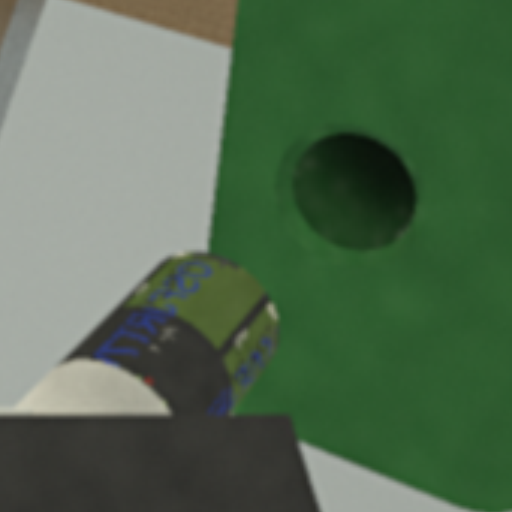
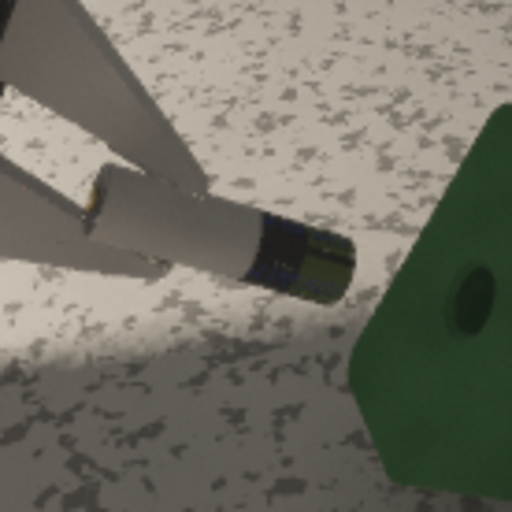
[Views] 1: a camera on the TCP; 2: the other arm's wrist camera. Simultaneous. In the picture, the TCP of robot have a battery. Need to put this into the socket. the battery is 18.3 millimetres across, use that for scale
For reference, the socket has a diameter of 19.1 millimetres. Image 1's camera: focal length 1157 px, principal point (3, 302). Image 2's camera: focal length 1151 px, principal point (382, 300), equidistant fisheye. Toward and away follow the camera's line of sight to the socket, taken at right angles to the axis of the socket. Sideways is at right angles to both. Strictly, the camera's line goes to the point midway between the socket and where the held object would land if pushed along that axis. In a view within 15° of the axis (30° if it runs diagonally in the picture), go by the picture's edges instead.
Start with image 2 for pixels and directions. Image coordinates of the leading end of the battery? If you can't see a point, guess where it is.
(338, 272)
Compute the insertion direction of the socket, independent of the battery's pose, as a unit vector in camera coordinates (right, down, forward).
[0.84, 0.21, 0.50]
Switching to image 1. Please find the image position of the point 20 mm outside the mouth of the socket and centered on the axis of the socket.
(291, 255)
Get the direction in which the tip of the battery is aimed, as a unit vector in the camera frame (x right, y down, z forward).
[0.54, -0.47, 0.69]
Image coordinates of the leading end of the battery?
(210, 315)
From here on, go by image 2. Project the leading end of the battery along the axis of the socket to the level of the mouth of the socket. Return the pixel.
(469, 306)
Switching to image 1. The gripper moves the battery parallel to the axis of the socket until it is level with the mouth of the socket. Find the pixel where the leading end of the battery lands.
(338, 189)
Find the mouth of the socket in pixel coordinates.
(347, 198)
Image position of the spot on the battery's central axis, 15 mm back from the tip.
(155, 378)
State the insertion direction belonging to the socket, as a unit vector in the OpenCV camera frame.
[0.58, -0.45, 0.67]
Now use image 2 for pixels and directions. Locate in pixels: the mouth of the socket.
(468, 299)
